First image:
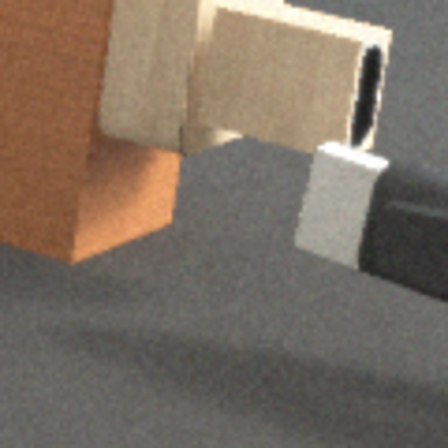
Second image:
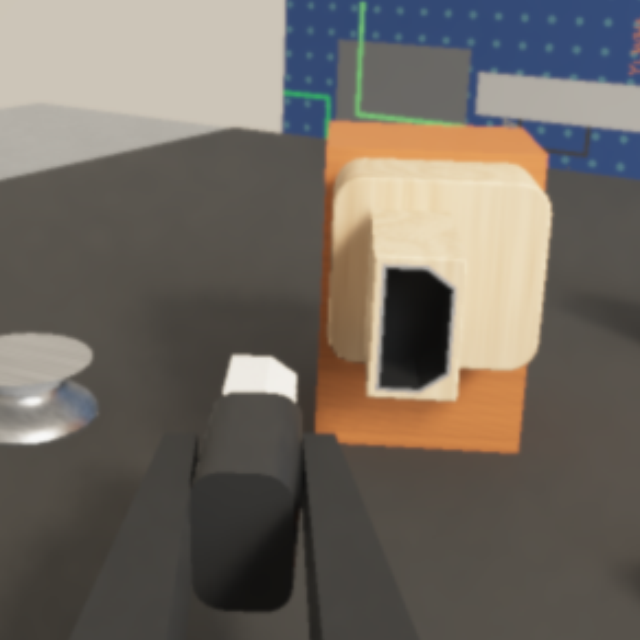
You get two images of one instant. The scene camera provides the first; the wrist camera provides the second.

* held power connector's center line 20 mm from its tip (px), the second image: [255, 468]

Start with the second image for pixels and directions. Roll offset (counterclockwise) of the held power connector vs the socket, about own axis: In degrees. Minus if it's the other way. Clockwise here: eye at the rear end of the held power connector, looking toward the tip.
1.2
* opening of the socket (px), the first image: [366, 95]
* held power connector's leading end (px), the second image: [264, 411]
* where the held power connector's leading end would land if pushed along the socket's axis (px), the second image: [266, 405]
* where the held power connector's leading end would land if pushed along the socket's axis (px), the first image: [303, 187]

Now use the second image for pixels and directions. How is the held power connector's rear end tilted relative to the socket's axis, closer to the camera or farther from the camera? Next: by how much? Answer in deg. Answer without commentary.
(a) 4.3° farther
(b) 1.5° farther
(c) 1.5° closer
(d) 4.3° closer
a

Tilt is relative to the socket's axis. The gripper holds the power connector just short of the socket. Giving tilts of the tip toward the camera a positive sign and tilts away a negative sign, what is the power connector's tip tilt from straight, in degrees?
+4.3°
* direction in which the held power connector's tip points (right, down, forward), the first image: [-0.80, -0.30, 0.52]
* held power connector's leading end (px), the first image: [316, 191]
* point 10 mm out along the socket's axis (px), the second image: [419, 349]

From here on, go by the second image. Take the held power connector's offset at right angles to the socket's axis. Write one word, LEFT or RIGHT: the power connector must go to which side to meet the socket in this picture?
RIGHT

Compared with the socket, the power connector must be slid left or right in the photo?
Right

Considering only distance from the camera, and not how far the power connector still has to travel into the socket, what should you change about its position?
Move it closer to the camera
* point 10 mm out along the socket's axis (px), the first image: [407, 106]
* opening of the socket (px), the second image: [416, 330]
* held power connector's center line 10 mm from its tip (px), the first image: [357, 206]
